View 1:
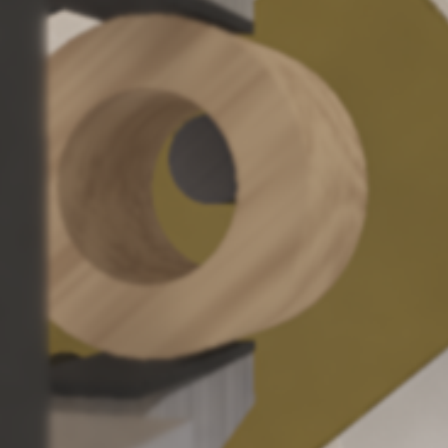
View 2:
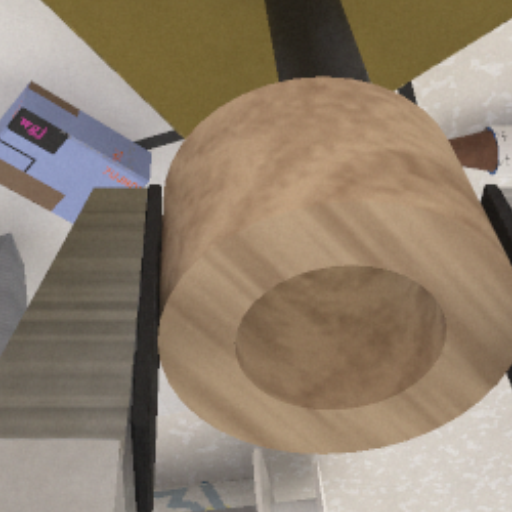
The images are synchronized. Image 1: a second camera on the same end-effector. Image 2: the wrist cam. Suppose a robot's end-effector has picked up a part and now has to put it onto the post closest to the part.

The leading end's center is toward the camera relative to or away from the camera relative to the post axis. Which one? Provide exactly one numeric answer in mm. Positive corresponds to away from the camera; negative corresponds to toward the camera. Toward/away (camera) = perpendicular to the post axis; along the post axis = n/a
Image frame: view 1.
-5.3
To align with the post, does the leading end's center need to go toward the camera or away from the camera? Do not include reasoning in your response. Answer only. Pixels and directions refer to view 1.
Away
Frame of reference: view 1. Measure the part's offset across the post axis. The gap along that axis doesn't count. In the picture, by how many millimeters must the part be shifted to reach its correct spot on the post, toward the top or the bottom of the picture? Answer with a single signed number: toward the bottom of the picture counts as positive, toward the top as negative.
-3.5 mm
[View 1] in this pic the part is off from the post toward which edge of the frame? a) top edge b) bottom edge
b
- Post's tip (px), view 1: x=211, y=158
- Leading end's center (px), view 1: x=228, y=188
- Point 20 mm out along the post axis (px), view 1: x=132, y=153
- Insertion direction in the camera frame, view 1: [0.19, -0.02, 0.98]
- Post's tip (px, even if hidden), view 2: x=336, y=130
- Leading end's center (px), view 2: x=309, y=200
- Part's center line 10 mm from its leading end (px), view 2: x=323, y=264
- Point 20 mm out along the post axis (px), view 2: x=369, y=253
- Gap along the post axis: 6.6 mm
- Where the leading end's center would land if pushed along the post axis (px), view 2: x=302, y=164
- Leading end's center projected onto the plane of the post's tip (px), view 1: x=249, y=188
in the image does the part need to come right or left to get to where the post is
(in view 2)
right
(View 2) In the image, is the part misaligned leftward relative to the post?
Yes
